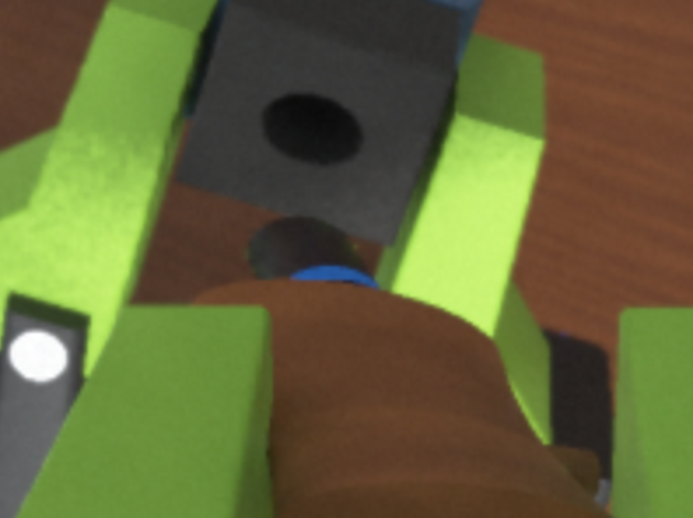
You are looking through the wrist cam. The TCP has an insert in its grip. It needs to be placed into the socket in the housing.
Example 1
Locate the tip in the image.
[299, 251]
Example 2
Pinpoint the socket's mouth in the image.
[312, 130]
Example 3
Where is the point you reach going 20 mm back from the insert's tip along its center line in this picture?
[384, 399]
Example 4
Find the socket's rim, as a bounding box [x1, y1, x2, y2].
[263, 94, 361, 164]
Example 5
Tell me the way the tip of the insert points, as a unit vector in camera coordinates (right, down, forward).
[-0.33, -0.30, 0.90]
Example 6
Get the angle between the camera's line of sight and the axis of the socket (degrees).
26°
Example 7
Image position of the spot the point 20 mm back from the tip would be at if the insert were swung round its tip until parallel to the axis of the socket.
[257, 426]
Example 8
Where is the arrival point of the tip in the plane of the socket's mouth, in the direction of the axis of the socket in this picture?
[334, 109]
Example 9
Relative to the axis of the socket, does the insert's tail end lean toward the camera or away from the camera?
Toward
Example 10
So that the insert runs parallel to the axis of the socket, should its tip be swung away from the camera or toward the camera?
Toward
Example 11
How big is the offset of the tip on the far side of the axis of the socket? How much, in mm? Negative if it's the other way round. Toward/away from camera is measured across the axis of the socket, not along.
-2.2
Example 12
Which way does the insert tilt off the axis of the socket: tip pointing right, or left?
Left
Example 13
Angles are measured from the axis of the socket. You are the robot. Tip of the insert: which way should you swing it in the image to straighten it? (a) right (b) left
a
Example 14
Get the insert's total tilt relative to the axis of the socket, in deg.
20°
